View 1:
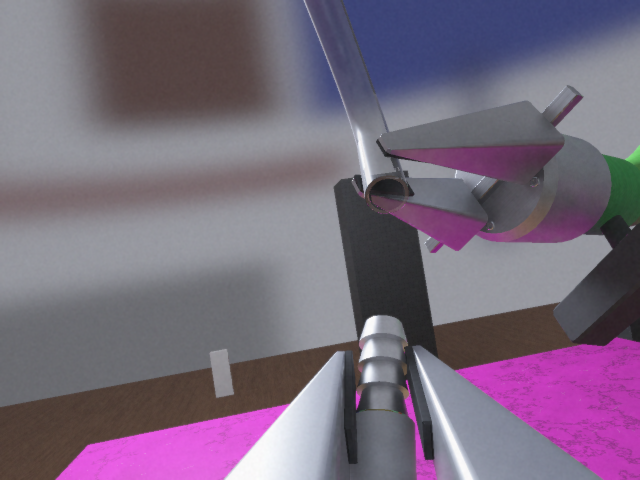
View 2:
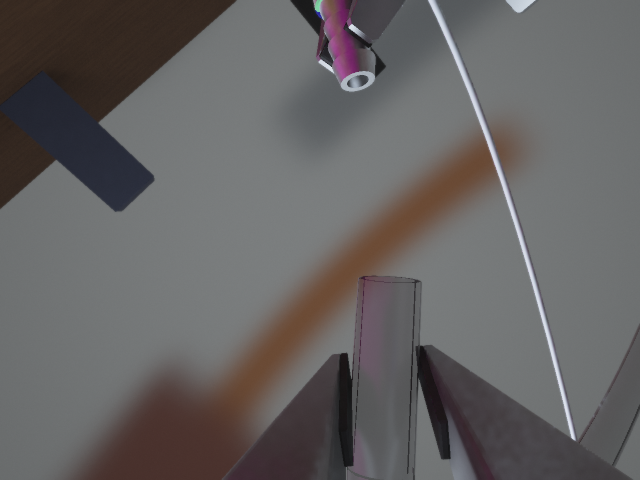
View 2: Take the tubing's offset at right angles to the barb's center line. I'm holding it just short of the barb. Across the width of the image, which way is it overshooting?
To the left.
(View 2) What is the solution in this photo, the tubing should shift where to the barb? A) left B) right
B
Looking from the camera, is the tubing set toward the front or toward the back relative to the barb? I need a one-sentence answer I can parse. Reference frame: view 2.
It is set toward the front.
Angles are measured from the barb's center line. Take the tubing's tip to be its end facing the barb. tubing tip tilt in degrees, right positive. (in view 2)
15
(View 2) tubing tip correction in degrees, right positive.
-15
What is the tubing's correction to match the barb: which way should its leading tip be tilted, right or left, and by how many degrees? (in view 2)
Left, 15 degrees
